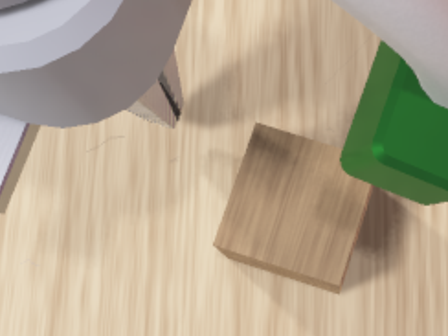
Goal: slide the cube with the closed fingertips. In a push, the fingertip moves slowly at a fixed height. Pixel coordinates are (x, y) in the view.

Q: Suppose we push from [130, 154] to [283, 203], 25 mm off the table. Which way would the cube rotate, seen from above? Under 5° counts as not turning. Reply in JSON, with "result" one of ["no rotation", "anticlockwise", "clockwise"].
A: {"result": "no rotation"}
